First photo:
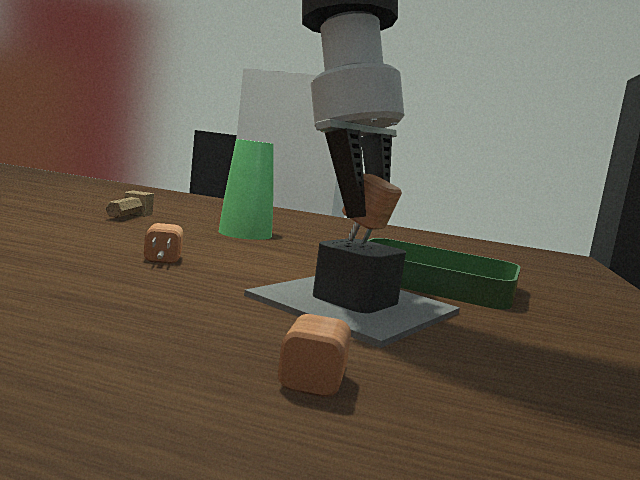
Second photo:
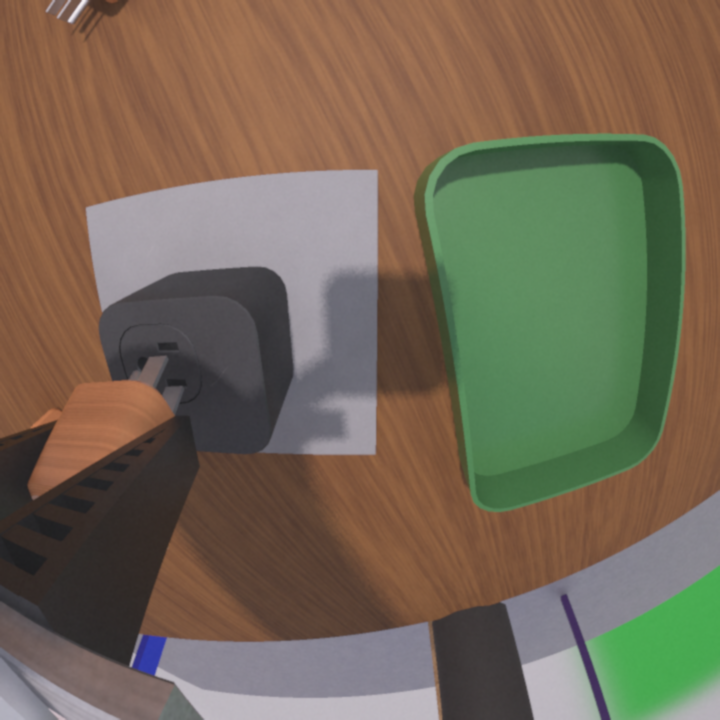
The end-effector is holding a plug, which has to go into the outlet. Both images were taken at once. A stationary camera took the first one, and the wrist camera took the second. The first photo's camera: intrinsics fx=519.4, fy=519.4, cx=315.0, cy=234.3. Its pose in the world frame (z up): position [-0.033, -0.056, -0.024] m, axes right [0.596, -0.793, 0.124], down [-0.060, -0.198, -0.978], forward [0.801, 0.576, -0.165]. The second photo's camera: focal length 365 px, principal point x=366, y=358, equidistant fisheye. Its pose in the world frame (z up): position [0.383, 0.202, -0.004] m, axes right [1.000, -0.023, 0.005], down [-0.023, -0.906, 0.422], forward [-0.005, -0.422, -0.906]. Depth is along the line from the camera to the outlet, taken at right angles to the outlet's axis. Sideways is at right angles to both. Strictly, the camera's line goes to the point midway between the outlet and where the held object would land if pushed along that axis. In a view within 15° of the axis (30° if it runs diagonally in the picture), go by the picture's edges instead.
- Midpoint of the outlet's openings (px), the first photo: x=352, y=245
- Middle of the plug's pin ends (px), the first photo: x=354, y=239
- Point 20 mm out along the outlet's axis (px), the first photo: x=355, y=221
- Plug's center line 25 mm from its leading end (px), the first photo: x=366, y=212
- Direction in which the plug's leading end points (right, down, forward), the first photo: [-0.38, 0.88, 0.30]
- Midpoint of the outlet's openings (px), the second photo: x=158, y=365
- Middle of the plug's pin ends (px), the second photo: x=154, y=373
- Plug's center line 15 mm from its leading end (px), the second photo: x=137, y=411
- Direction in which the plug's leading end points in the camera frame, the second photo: [-0.05, -0.67, 0.74]
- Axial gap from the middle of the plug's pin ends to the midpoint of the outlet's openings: 4.7 mm
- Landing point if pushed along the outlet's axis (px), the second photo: x=160, y=367
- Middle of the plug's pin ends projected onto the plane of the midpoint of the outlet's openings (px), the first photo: x=353, y=245
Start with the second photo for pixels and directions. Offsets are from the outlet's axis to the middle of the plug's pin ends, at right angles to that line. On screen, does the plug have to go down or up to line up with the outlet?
Up
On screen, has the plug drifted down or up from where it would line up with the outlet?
Down
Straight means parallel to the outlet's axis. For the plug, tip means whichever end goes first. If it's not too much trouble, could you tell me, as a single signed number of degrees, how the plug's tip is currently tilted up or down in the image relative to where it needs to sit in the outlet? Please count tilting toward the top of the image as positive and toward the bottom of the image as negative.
+16°
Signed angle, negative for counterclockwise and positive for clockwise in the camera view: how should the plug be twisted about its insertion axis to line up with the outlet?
3°
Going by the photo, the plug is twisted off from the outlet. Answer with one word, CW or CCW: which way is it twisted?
CCW
